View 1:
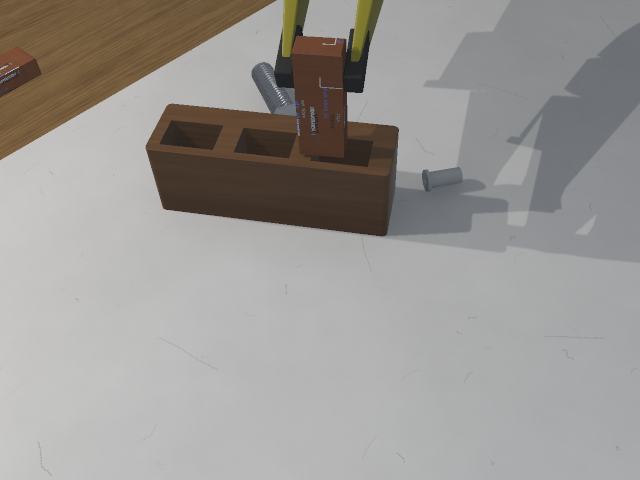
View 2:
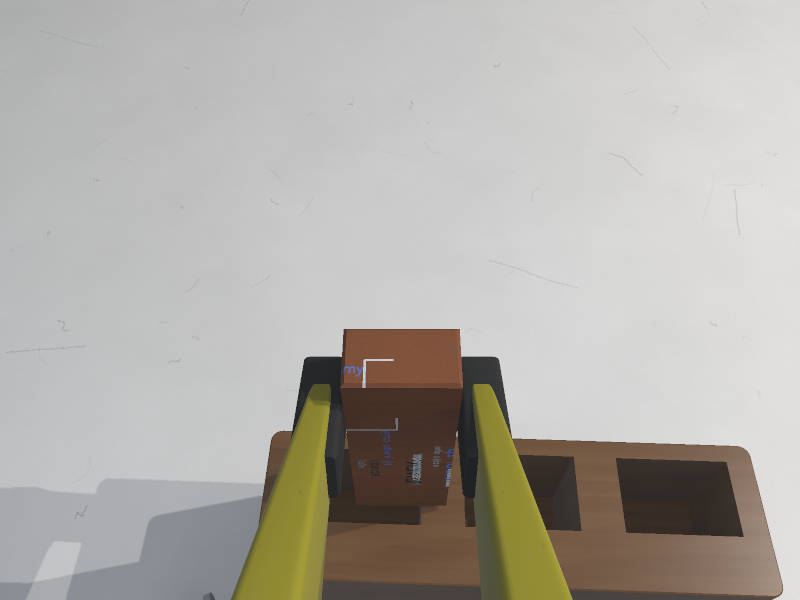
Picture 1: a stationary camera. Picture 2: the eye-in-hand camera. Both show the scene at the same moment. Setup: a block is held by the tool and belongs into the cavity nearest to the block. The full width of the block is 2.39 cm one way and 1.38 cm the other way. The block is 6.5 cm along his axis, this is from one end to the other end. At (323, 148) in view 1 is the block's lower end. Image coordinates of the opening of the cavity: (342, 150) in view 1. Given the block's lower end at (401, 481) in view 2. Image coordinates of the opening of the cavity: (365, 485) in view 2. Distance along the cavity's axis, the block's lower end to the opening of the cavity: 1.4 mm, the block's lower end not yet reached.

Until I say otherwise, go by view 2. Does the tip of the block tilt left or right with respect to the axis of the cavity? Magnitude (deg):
0 degrees
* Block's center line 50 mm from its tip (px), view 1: (320, 71)
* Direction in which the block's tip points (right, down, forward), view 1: [0.04, 0.63, 0.78]
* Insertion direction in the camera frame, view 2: [0.00, 0.56, 0.83]
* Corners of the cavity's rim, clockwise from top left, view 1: (318, 135), (373, 141), (367, 167), (310, 160)
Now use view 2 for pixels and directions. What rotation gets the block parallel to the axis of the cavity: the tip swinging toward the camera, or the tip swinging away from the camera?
Away
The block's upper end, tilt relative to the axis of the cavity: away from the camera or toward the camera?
Away
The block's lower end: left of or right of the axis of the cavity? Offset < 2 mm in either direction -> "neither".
Right
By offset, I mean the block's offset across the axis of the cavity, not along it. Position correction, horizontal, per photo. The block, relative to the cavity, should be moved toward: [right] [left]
Left
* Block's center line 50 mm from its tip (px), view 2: (401, 392)
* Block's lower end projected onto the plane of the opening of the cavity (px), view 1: (324, 150)
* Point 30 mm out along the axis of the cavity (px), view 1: (341, 106)
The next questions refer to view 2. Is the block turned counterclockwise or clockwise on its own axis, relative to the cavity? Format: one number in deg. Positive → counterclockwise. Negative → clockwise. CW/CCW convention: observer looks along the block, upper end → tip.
2
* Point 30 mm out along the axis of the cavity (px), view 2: (360, 441)
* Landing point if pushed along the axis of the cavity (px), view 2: (401, 483)
